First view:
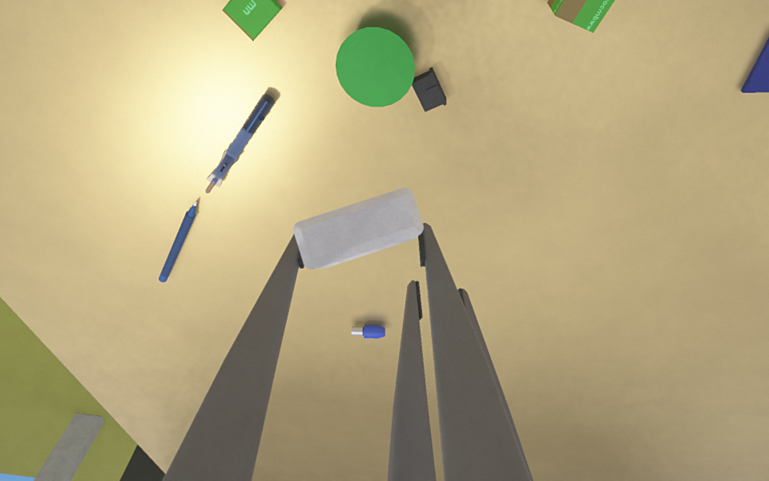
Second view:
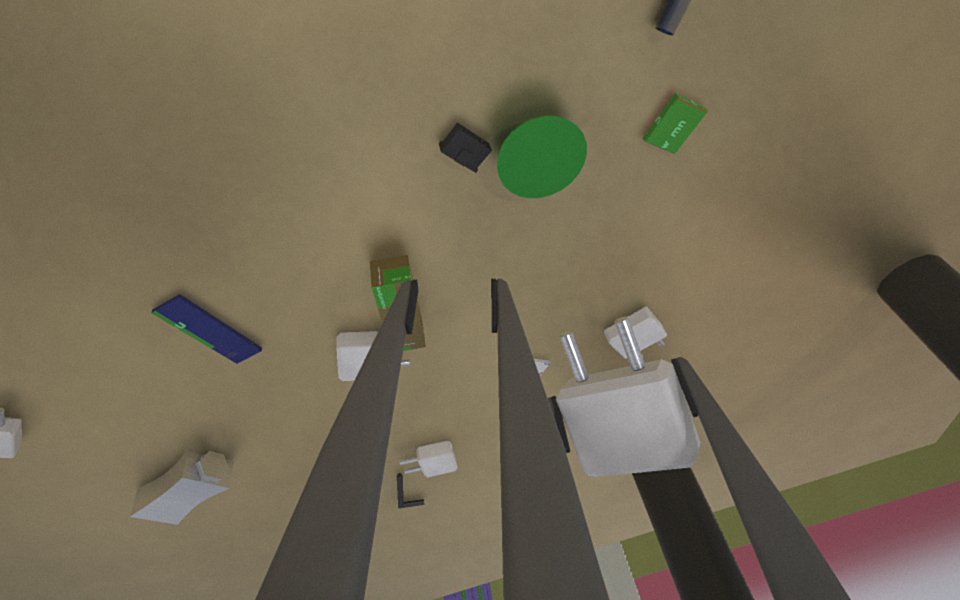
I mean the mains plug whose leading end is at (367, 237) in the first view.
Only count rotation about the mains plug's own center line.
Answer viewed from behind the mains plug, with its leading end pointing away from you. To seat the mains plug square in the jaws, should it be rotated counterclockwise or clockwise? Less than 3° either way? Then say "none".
clockwise
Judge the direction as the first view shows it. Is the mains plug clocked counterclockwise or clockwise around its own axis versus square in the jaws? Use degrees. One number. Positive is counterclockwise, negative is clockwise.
17
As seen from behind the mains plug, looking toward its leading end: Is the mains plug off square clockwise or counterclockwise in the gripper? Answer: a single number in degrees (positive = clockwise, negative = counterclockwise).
-17
